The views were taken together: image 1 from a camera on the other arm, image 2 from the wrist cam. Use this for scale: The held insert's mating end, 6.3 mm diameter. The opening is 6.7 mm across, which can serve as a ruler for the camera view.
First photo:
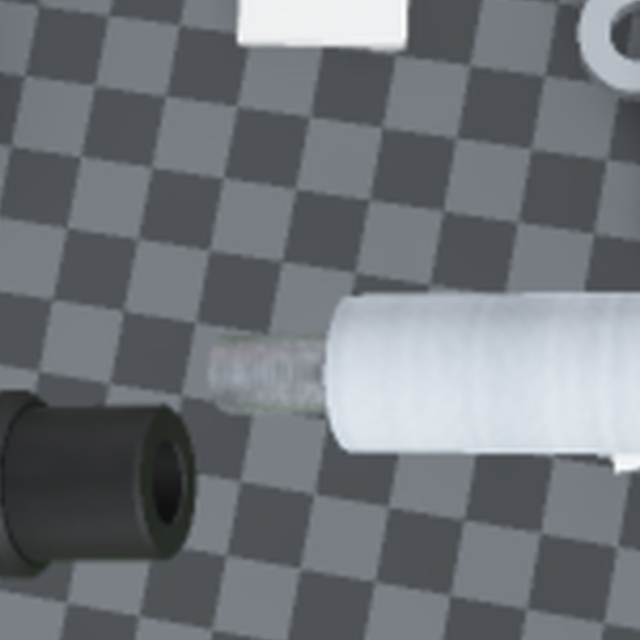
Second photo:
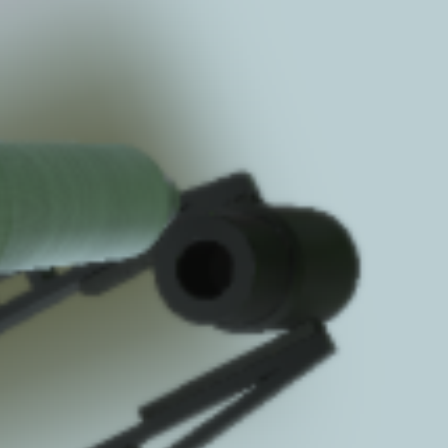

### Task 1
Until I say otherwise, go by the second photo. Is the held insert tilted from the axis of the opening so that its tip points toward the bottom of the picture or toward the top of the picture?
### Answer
up
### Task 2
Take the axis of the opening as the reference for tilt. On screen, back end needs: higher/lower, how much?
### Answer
Higher, 2.6°
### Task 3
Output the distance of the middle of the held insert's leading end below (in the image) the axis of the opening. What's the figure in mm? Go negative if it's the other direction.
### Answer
-7.5
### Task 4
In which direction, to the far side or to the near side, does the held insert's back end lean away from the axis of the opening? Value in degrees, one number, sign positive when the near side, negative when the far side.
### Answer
-0.1
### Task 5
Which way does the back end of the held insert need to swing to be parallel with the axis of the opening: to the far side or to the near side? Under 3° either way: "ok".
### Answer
ok
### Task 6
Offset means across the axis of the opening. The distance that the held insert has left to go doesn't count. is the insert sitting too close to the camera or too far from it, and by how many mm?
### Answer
too far from the camera, 4.3 mm
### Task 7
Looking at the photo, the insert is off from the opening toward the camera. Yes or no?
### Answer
No
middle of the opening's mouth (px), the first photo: [169, 482]
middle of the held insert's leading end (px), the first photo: [222, 373]
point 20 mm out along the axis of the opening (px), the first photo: [406, 477]
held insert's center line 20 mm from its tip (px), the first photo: [463, 373]
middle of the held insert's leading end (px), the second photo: [155, 199]
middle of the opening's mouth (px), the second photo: [204, 269]
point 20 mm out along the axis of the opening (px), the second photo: [137, 270]
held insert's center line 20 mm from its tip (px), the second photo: [81, 203]
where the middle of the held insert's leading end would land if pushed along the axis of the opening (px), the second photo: [170, 201]
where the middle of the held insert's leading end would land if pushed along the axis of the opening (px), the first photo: [167, 375]
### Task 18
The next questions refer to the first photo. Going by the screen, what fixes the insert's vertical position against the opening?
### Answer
Bring it lower
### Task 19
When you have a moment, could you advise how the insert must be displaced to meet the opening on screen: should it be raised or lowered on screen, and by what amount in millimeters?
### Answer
Lowered, 8.7 mm
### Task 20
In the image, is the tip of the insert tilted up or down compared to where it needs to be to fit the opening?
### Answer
up
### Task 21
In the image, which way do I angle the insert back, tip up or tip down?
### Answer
Tip down
